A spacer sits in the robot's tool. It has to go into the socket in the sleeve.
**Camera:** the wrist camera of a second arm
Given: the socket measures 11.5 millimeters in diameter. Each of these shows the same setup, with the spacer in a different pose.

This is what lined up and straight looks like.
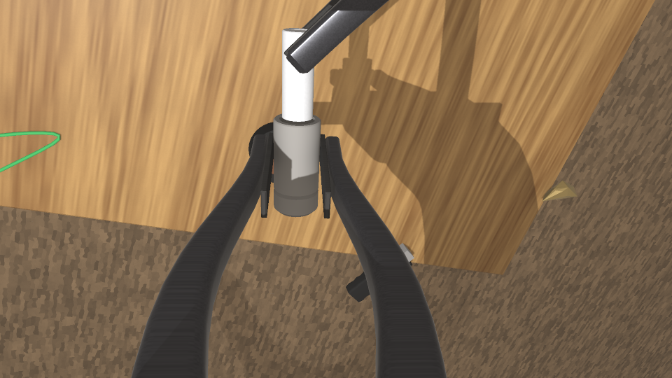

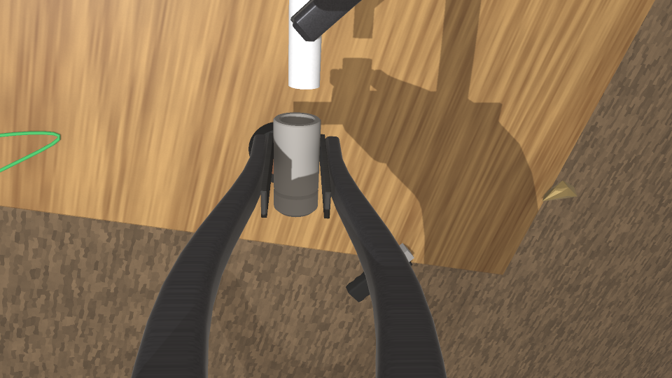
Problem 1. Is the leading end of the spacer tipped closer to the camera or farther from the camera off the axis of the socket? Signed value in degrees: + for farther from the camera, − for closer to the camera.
0

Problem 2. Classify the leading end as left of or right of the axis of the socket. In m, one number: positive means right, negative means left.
0.0021

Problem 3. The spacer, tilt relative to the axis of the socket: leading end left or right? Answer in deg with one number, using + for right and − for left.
0
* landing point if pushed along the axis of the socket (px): x=303, y=118
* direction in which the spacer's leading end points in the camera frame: [-0.05, 0.90, 0.43]

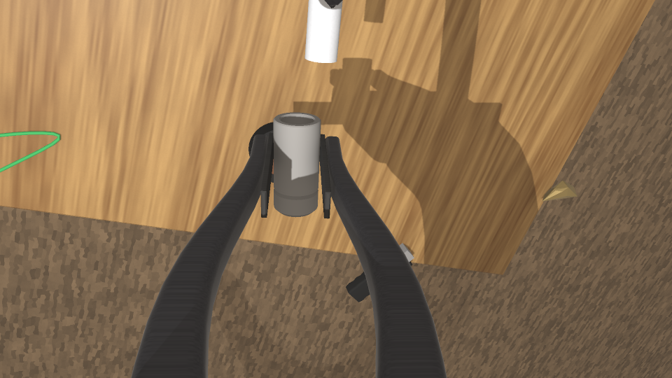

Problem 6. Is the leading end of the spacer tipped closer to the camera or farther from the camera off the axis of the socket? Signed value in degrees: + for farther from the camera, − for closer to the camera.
2

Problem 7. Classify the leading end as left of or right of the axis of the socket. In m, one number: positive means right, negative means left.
0.0074

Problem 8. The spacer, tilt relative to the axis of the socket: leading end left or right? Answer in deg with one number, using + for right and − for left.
-2
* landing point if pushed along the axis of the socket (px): x=318, y=119
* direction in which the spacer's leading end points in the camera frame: [-0.10, 0.89, 0.45]

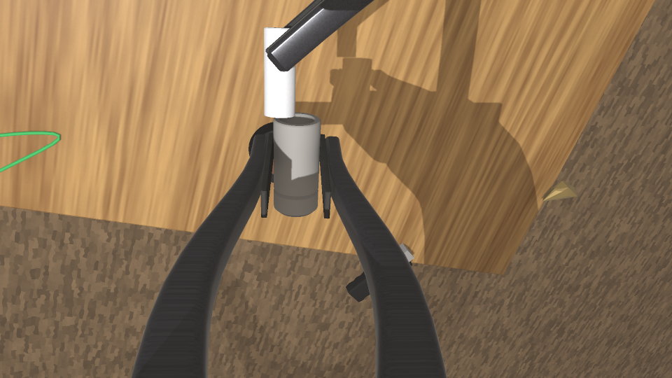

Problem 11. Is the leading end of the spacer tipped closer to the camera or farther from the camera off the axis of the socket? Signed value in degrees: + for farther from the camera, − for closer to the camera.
-6

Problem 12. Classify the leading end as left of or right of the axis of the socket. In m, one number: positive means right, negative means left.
-0.0062

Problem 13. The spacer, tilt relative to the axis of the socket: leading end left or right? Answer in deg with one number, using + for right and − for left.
0
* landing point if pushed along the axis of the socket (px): x=279, y=117
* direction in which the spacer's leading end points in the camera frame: [-0.05, 0.94, 0.33]

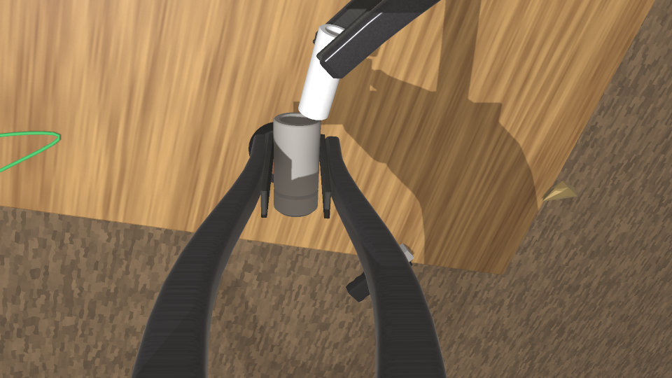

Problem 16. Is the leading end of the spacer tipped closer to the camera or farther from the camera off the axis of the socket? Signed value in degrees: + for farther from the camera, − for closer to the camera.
14

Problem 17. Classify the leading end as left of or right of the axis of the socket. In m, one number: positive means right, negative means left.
0.0055

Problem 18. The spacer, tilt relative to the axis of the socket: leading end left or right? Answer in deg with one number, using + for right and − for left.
-12
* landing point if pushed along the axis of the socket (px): x=313, y=120
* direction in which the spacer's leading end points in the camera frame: [-0.27, 0.74, 0.61]

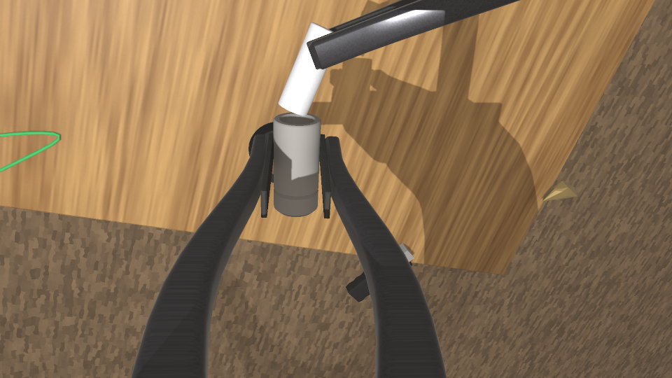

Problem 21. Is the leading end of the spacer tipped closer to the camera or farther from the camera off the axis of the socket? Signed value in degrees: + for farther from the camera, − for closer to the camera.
-3

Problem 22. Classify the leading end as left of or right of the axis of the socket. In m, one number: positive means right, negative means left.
-0.0017

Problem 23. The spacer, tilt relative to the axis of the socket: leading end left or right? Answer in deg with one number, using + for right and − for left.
-22
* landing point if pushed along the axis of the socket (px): x=292, y=118
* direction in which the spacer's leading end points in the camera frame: [-0.41, 0.85, 0.32]
